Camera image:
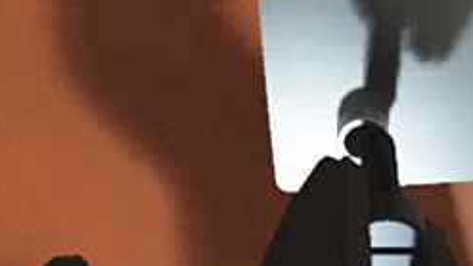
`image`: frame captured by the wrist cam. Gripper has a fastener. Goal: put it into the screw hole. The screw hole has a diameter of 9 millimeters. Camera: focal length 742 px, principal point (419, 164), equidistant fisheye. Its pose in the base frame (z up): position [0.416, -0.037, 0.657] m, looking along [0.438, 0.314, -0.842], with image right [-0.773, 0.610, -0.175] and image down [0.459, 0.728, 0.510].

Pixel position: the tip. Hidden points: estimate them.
(377, 144)

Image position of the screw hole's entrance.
(363, 142)

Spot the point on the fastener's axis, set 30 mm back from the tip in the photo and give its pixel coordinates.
(384, 232)

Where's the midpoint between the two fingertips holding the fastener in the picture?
(385, 203)

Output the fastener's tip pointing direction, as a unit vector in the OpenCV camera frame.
[-0.08, -0.56, 0.83]

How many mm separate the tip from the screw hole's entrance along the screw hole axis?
2.3 mm

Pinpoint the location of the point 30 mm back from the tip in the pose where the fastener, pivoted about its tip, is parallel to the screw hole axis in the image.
(386, 225)

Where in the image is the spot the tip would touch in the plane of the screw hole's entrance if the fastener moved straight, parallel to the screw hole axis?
(377, 139)

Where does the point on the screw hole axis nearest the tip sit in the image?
(363, 147)

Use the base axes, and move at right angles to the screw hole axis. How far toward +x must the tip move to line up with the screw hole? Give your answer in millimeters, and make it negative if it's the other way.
2.6

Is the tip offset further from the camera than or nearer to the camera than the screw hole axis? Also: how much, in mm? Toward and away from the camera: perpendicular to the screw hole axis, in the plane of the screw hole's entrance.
Nearer, 0.3 mm

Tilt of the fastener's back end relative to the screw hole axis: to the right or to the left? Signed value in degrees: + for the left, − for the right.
1

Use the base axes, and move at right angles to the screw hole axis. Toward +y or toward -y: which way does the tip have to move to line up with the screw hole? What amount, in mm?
-y, 1.5 mm

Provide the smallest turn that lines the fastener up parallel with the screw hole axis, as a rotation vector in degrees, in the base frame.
[1, -2, 1]

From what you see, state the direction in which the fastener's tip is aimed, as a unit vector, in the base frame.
[0.17, -0.20, -0.97]

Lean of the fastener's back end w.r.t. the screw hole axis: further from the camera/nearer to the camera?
Further

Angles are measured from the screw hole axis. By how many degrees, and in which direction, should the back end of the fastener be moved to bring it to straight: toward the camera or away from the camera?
3°, toward the camera

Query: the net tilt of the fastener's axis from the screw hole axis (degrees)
3°
